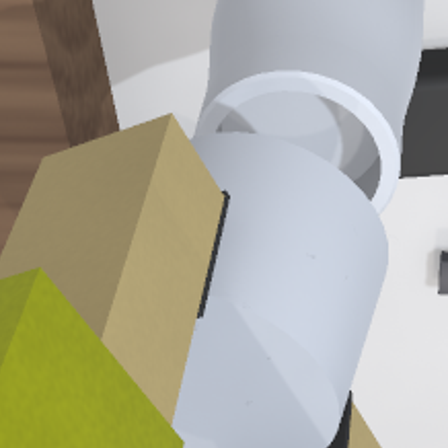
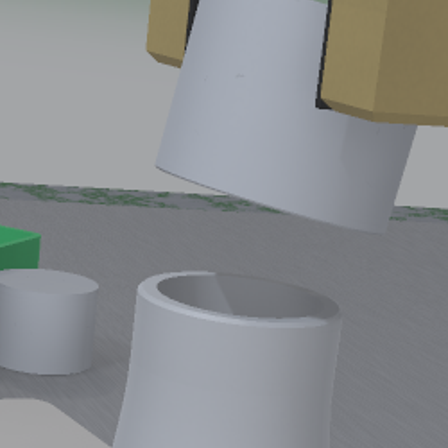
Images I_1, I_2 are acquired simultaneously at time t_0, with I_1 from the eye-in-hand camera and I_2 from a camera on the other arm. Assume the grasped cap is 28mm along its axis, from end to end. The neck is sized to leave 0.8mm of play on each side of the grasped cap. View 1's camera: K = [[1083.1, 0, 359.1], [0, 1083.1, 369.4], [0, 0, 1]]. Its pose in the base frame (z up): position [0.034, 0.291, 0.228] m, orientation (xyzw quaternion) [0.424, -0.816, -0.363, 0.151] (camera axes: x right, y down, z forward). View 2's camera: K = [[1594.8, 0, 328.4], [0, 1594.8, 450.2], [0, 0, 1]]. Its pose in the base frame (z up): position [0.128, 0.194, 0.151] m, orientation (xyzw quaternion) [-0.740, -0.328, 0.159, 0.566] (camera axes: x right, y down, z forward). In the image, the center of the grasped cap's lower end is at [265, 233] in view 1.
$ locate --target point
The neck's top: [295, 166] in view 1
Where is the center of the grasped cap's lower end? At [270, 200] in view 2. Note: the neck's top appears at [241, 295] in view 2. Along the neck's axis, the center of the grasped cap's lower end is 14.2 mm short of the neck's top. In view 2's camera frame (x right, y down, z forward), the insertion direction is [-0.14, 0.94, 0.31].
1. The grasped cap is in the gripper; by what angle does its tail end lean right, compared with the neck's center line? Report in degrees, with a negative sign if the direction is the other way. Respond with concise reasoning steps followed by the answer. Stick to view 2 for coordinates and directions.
Leading end at [270, 200]
20 mm back along its center line: [309, 64]
If it were straight, that would be at [287, 60]
The difference has a component of 22.0 px right
At about 7.04 px/mm, that's 22.0 / 7.04 = 3.1 mm
Its tail end leans asin(3.1 / 20) = 9° that way, so its leading end points left
Answer: 9
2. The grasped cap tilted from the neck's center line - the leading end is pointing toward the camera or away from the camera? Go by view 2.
toward
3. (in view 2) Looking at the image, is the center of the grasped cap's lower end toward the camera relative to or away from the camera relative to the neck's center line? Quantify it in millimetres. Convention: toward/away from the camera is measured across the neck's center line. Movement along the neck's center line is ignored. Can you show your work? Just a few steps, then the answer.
View 2: leading end at [270, 200], neck at [241, 295]
View 1: leading end at [265, 233], neck at [295, 166]
Let g be the gap along the axis, d the offset away from view 2's camera, and s the offset to the right in view 2
s ≈ 2.5 mm
In view 2 it looks 14.2 mm out along the axis: 0.97 g + 0.22 d = 14.2
In view 1 it looks 9.8 mm out along the axis: 0.59 g + 0.81 d = 9.8
Solving: g = 14.2 mm, d = 1.7 mm
Answer: away, 1.7 mm
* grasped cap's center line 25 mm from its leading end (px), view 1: [207, 371]
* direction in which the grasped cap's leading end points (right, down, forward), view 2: [-0.29, 0.94, 0.19]
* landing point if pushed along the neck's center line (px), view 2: [258, 295]
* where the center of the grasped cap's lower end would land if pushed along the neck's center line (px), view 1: [277, 172]
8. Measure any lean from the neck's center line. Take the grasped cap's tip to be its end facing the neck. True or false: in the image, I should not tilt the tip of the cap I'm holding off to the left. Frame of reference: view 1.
False
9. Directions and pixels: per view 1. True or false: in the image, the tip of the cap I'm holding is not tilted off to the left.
True
